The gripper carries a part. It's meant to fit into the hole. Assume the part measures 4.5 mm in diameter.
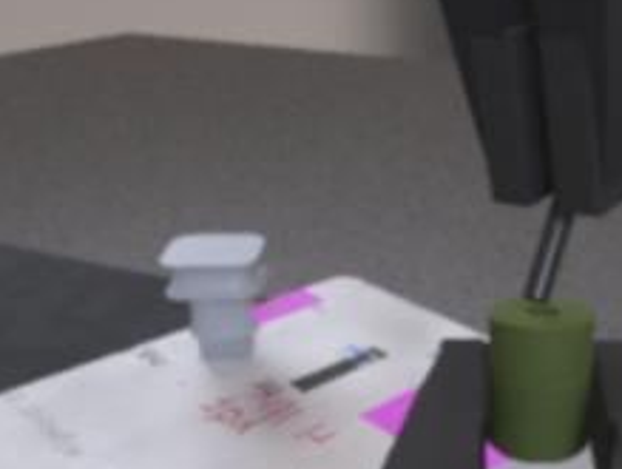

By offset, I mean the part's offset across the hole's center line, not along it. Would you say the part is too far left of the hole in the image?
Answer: Yes

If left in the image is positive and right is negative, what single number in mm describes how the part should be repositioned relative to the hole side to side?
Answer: -1.2 mm

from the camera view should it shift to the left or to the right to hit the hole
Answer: to the right

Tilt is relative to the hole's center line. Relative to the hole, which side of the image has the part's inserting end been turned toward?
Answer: Left

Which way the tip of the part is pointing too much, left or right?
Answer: It points too much to the left.

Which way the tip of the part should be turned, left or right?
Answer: It should be turned to the right.

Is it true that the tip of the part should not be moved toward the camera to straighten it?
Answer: Yes
